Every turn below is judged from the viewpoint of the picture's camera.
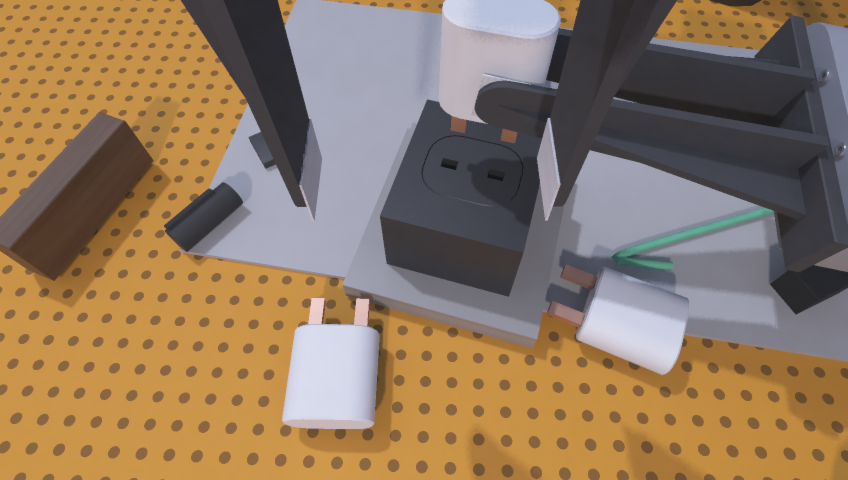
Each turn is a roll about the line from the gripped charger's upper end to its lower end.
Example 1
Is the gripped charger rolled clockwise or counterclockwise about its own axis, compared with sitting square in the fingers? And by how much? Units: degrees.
6° clockwise
